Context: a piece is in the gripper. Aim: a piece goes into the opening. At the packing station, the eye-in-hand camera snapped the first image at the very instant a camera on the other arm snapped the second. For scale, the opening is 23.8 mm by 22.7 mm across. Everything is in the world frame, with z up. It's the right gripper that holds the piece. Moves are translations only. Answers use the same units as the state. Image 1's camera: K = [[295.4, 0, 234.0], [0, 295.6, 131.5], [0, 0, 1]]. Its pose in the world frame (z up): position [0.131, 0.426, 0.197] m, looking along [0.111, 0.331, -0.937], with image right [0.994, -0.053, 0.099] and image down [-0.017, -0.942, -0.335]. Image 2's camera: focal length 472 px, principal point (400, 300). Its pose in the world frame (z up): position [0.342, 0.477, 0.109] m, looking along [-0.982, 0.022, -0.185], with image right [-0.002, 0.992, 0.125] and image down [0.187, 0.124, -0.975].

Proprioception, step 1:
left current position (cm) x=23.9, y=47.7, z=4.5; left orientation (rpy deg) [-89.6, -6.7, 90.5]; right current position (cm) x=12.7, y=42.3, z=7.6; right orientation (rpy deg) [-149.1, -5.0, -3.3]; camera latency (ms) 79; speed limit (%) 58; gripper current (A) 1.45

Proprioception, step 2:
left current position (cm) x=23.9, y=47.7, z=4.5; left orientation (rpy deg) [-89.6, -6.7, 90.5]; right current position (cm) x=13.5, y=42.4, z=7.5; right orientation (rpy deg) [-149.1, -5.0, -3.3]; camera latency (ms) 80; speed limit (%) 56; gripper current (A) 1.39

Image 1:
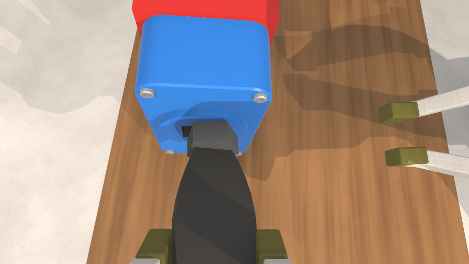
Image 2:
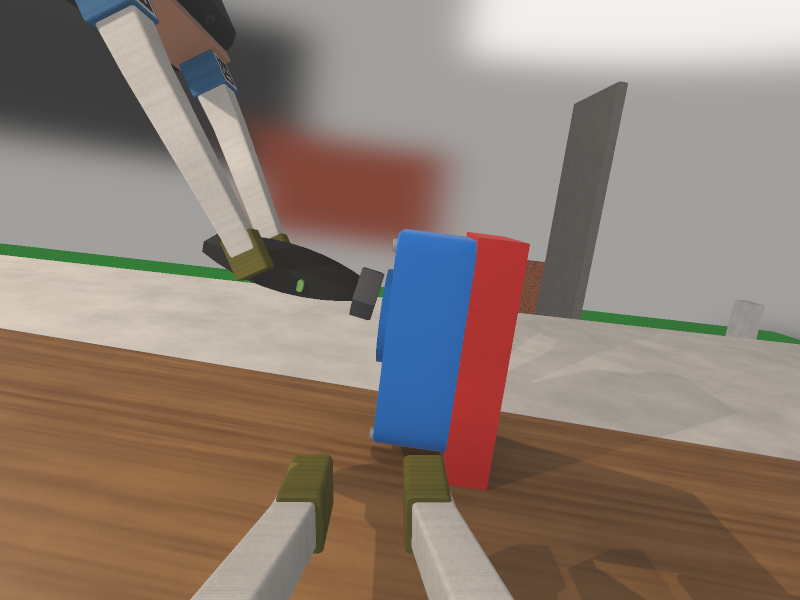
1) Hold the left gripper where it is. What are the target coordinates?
x=23.9, y=47.7, z=4.5
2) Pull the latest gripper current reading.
1.39 A
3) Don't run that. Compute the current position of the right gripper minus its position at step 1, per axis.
x=0.8, y=0.1, z=-0.1
